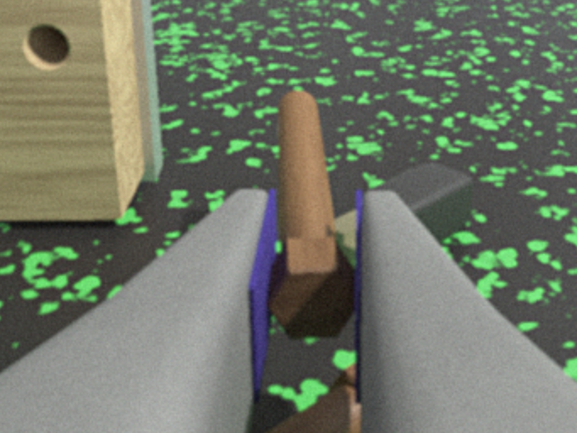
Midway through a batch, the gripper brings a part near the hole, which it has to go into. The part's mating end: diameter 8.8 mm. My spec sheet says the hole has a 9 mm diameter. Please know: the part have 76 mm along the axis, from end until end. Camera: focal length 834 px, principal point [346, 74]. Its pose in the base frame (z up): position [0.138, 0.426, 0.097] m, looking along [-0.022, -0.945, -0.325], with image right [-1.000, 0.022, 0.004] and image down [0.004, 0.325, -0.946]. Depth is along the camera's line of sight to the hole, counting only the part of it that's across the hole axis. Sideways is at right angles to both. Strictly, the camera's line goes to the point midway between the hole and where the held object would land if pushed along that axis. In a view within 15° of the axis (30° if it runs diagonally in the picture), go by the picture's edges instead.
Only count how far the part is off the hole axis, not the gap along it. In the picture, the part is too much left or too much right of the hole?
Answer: Too much right
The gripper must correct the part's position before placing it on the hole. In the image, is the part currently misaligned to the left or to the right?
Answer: To the right
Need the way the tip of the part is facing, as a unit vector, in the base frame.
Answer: [0.06, -1.00, -0.01]
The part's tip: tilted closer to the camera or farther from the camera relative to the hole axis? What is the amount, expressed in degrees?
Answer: 2° farther
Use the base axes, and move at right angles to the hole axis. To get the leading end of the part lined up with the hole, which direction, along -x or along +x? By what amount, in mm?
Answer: 53.3 mm +x
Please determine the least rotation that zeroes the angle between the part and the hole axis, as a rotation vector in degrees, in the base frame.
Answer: [-1, 0, -4]
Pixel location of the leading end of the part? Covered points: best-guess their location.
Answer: [297, 107]
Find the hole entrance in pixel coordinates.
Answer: [47, 47]
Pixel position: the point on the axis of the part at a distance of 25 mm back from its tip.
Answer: [301, 153]
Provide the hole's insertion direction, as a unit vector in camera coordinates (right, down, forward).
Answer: [-0.02, -0.33, 0.95]
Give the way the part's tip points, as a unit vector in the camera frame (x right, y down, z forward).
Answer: [-0.09, -0.32, 0.95]
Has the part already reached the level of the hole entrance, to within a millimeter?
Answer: Yes
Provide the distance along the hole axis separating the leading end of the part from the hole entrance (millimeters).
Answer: 0.4
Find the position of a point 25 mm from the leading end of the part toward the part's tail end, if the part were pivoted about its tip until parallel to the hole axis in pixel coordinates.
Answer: [292, 155]
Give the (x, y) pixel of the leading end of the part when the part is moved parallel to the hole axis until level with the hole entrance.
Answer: [297, 107]
